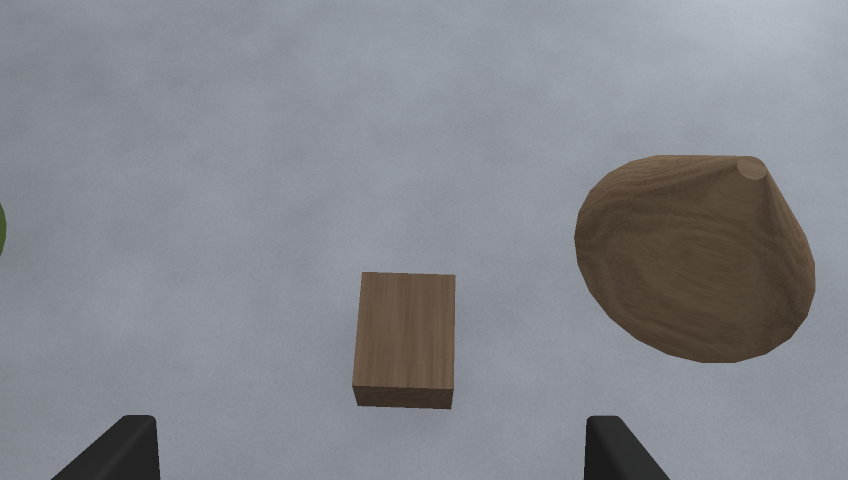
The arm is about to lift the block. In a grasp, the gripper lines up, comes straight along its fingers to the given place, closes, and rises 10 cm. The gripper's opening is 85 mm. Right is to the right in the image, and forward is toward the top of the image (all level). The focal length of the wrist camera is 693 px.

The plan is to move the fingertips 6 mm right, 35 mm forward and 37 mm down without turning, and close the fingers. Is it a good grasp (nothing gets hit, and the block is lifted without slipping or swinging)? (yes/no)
no

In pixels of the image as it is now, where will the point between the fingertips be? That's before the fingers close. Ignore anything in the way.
(407, 358)

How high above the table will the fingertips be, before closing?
32 mm

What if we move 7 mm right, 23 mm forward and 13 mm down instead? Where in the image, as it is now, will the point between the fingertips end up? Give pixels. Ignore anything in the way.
(408, 373)

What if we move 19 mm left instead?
(275, 463)

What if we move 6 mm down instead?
(373, 469)

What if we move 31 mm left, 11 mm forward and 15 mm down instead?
(241, 429)

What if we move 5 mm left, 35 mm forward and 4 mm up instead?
(354, 294)
